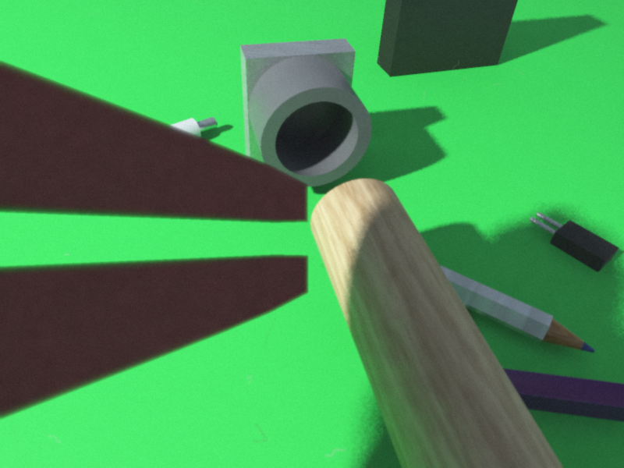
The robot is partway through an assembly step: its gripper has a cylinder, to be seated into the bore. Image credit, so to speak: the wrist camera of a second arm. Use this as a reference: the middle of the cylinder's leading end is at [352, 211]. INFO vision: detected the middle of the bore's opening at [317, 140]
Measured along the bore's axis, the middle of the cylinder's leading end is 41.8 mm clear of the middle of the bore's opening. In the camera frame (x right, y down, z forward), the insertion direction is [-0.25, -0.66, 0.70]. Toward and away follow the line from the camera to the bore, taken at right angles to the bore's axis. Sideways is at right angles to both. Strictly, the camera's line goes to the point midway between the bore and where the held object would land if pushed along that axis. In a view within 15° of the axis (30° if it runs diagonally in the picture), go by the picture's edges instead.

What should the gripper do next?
It's lined up and straight, so slide it straight in.
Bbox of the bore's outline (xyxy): [275, 101, 358, 175]
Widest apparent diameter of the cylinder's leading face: 78 px
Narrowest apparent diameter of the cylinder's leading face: 54 px
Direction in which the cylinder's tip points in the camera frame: [-0.25, -0.67, 0.70]
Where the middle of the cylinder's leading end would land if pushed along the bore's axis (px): [317, 140]
